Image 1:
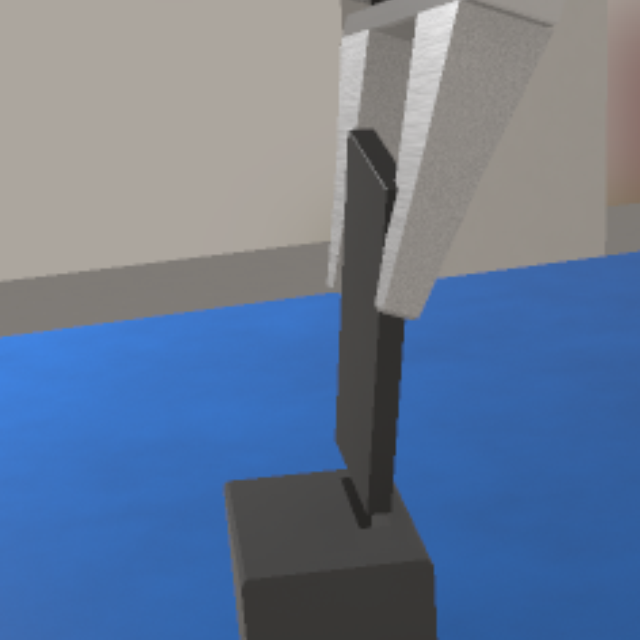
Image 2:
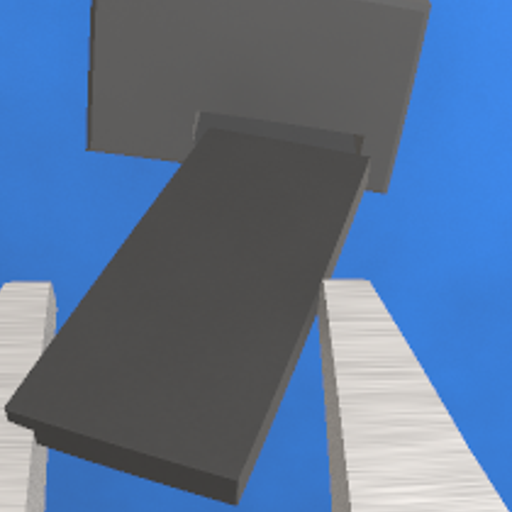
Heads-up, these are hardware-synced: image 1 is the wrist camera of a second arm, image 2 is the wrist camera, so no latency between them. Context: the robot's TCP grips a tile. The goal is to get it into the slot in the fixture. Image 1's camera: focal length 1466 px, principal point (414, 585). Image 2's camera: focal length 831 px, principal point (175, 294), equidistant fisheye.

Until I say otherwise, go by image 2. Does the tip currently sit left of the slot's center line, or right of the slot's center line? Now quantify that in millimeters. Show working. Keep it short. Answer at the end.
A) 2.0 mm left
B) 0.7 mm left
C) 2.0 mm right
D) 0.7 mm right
Tip at (288, 153), slot at (277, 138)
Gap along the axis ≈ 5.2 mm
Pushed straight in, it lands at (288, 140)
Its miss has a component of 10.6 px right
Scale that way ≈ 5.3 px/mm
Offset = 10.6 / 5.3 = 2.0 mm
Answer: C
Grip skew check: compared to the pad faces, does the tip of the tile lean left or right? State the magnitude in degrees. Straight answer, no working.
22° right
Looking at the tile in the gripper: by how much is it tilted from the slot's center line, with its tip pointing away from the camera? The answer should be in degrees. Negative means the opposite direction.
-3
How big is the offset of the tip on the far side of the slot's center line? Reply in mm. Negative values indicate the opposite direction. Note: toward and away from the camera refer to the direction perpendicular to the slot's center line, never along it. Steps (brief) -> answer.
Image 2: tip at (288, 153), slot at (277, 138)
Image 1: tip at (362, 476), slot at (364, 500)
Let g be the gap along the axis, d the offset away from image 2's camera, and s the offset to the right in image 2
s ≈ 2.0 mm
In image 2 it looks 2.6 mm out along the axis: 0.45 g + 0.89 d - 0.01 s = 2.6
In image 1 it looks 5.6 mm out along the axis: 0.93 g + 0.08 d + 0.36 s = 5.6
Solving: g = 5.2 mm, d = 0.3 mm
Answer: 0.3
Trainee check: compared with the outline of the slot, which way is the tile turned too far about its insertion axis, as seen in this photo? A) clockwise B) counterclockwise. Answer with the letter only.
B
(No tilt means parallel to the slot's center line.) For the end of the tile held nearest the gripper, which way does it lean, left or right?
left
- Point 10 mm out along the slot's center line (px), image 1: (361, 459)
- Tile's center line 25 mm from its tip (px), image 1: (367, 379)
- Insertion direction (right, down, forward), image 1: [0.05, 0.91, 0.42]
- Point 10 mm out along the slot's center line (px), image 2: (276, 163)
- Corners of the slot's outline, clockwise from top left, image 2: (195, 110), (364, 135), (357, 167), (192, 142)
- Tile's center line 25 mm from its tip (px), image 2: (246, 228)
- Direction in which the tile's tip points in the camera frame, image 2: [0.37, -0.61, 0.70]
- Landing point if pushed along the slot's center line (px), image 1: (363, 497)
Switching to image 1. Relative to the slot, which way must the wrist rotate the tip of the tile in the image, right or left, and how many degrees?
Right, 6 degrees
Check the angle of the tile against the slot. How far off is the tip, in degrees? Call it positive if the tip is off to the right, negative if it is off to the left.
-6°
